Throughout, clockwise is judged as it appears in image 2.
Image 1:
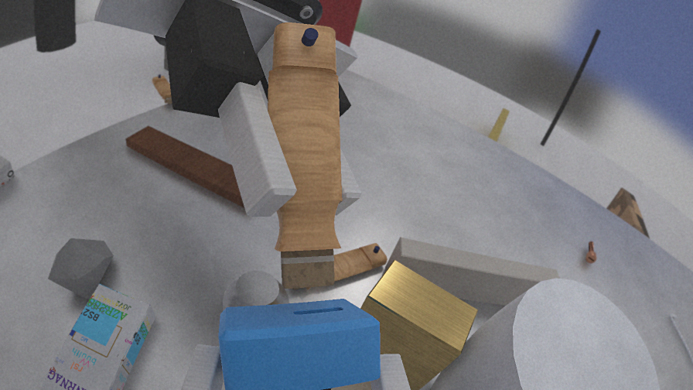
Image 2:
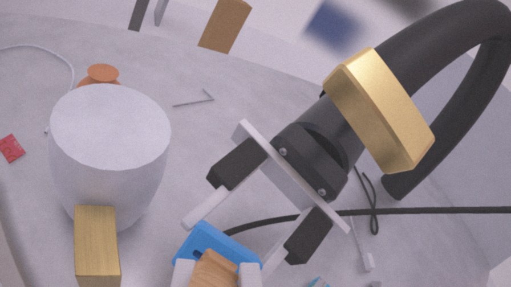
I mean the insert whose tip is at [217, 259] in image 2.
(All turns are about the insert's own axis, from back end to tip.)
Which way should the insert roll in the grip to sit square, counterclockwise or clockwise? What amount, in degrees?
31 deg counterclockwise
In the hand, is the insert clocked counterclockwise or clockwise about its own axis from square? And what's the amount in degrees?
31 deg clockwise
